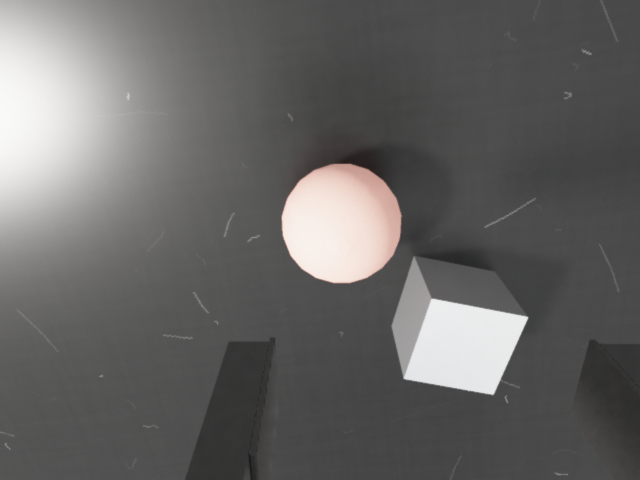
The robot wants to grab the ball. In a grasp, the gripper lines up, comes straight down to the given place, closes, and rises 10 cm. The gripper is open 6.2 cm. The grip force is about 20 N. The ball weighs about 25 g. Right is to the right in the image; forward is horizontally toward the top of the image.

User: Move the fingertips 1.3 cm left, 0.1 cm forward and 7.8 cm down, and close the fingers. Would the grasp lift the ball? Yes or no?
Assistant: Yes
